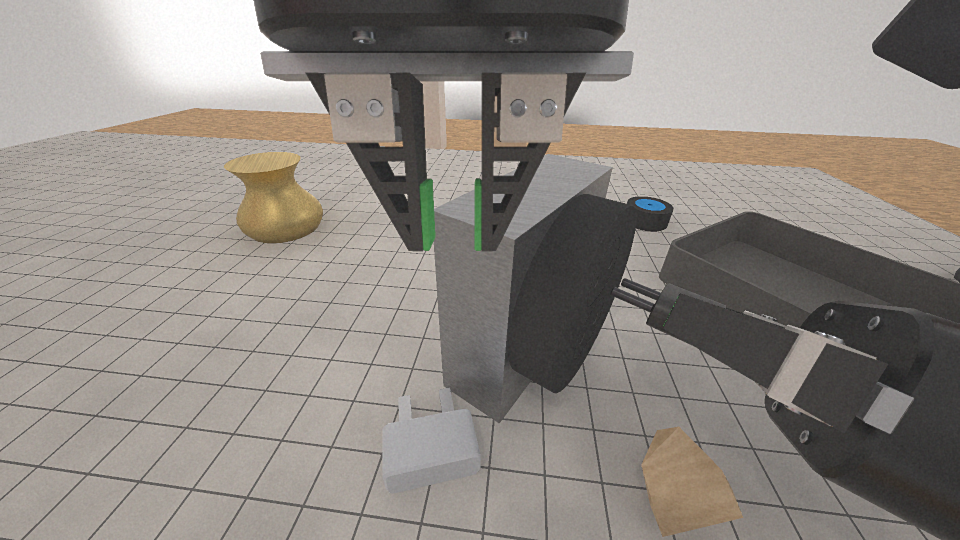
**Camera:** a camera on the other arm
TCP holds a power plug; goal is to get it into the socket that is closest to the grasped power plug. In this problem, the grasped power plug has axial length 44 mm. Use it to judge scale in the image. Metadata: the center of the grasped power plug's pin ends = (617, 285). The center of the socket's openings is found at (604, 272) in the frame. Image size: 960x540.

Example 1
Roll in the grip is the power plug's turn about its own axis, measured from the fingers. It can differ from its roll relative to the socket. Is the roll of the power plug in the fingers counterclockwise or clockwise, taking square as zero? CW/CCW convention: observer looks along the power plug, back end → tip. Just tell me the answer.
counterclockwise
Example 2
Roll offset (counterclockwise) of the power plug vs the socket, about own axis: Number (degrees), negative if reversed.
-16
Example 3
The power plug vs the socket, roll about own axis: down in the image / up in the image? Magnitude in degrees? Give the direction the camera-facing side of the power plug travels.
up, 16 deg
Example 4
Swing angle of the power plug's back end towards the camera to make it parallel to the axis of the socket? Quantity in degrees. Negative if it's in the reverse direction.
0
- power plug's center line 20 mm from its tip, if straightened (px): (660, 301)
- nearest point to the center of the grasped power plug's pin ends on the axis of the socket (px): (617, 276)
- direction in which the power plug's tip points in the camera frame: [-0.79, -0.39, 0.48]
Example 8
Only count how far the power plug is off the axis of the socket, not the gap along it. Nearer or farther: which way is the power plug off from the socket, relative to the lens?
Farther
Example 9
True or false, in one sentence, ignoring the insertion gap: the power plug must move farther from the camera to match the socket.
False, it must not move farther from the camera.
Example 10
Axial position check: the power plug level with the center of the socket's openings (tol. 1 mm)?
no
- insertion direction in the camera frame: [-0.80, -0.35, 0.48]
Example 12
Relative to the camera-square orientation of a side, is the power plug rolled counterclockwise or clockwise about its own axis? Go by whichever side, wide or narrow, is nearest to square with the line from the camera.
counterclockwise
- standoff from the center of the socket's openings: 6.3 mm
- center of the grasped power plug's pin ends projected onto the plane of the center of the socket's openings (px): (604, 281)
